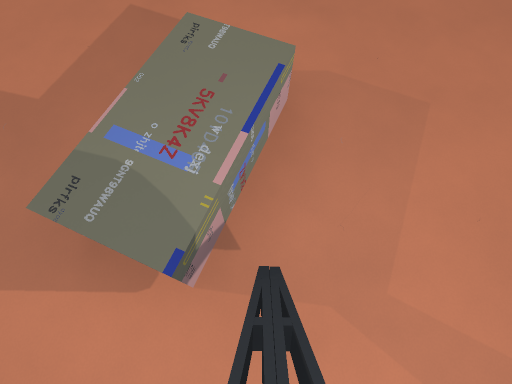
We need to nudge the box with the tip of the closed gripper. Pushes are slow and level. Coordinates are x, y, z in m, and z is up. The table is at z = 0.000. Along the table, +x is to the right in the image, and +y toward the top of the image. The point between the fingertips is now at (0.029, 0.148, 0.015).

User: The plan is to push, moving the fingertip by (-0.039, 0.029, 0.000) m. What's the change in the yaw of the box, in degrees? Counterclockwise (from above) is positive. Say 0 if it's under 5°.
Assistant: -16

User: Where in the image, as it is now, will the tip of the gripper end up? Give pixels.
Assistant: (178, 207)

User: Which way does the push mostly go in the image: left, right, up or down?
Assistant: left
